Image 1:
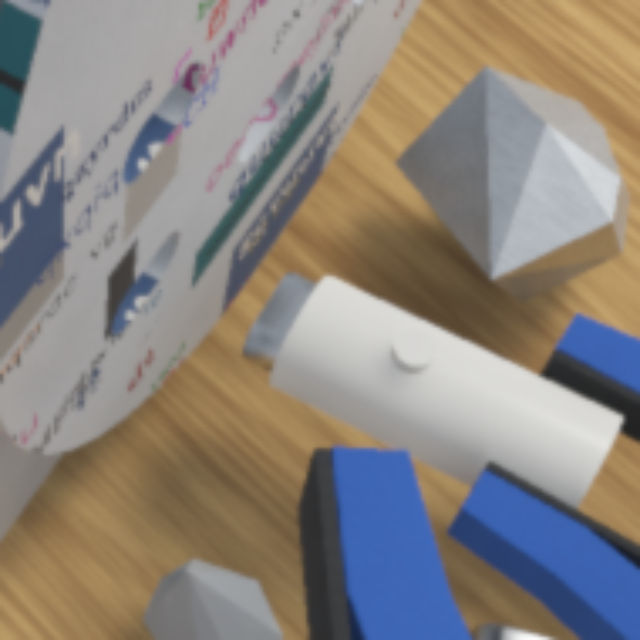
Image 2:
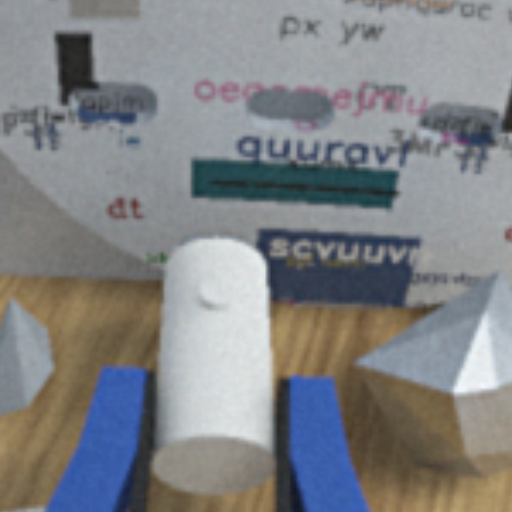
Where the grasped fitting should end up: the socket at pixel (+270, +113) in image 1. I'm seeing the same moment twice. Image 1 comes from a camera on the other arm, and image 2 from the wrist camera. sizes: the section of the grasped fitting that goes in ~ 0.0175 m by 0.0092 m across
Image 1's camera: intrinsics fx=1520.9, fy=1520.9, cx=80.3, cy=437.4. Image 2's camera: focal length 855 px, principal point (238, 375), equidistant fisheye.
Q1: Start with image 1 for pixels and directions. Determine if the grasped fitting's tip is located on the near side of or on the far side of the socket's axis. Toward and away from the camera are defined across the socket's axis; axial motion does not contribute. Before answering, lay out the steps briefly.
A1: Image 1: tip at (266, 314), socket at (270, 113)
Image 2: tip at (216, 251), socket at (290, 110)
Let g be the gap along the axis, d the offset away from image 1's camera, and s the offset downward in image 1
s ≈ 28.1 mm
In image 1 it looks 14.5 mm out along the axis: 0.98 g + 0.22 d - 0.01 s = 14.5
In image 2 it looks 29.4 mm out along the axis: 0.53 g + 0.77 d + 0.37 s = 29.4
Solving: g = 11.3 mm, d = 16.9 mm
=> Far side
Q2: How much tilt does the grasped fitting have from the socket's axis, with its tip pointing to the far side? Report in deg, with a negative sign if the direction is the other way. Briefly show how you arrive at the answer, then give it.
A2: If it were straight, the grasped fitting would be seen about 81° from end-on
It's seen about 80° from end-on
Its rear end leans 81 - 80 = 1° to the near side, so its tip points to the far side
=> 1
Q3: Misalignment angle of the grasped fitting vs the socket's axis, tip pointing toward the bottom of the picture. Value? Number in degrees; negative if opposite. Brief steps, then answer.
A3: Tip at (266, 314)
50 mm back along its center line: (547, 452)
If it were straight, that would be at (541, 462)
The difference has a component of 12.0 px toward the top of the picture
At about 6.39 px/mm, that's 12.0 / 6.39 = 1.9 mm
Its rear end leans asin(1.9 / 50) = 2° that way, so its tip points toward the bottom of the picture
=> 2
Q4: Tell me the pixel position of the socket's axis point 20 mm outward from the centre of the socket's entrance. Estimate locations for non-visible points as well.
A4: (386, 172)
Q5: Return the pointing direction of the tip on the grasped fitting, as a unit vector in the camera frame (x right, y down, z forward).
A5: [-0.86, -0.46, 0.25]
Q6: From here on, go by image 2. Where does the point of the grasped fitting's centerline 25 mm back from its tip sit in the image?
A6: (215, 332)
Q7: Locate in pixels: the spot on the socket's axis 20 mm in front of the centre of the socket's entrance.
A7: (293, 166)
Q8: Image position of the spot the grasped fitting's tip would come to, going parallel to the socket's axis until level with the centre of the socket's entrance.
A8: (217, 218)
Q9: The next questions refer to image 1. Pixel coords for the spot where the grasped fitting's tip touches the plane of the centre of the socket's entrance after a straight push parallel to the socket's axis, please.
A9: (206, 282)
